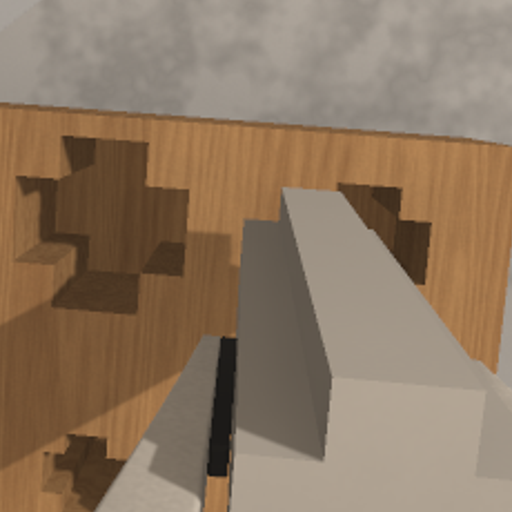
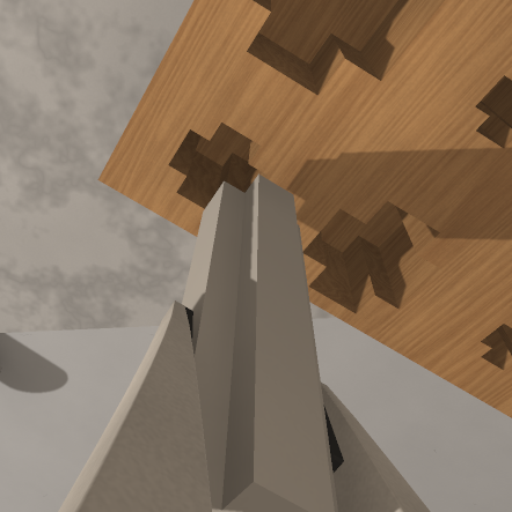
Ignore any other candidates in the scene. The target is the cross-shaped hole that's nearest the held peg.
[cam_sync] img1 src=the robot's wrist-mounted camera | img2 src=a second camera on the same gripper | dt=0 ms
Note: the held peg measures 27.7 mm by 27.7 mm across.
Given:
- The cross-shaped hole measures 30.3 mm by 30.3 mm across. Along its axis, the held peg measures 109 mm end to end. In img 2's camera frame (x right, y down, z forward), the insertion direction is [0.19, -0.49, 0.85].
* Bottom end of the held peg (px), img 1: (305, 252)
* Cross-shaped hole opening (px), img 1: (363, 248)
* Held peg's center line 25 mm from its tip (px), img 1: (314, 282)
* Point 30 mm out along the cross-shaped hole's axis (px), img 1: (383, 275)
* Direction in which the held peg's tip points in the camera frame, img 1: [0.06, -0.14, 0.99]
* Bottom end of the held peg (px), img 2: (250, 218)
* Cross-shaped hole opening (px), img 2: (217, 170)
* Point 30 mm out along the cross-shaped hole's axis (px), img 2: (208, 209)
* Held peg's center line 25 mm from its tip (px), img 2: (248, 257)
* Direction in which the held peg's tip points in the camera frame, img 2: [0.18, -0.46, 0.87]
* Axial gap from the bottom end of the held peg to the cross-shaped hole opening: 18 mm
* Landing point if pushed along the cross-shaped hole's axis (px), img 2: (252, 194)
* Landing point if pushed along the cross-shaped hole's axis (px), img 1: (300, 238)
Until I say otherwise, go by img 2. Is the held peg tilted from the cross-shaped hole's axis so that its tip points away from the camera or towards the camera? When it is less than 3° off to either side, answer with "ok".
ok
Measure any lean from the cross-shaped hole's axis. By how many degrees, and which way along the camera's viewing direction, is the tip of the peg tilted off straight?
2° away from the camera
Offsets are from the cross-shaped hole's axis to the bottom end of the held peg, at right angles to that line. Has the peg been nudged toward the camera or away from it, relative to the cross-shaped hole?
Away from it
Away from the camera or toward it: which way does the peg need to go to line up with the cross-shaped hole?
toward
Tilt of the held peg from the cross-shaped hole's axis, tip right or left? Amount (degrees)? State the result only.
1° left
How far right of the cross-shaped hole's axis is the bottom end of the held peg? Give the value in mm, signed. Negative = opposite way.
13
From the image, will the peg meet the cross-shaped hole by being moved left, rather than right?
Yes
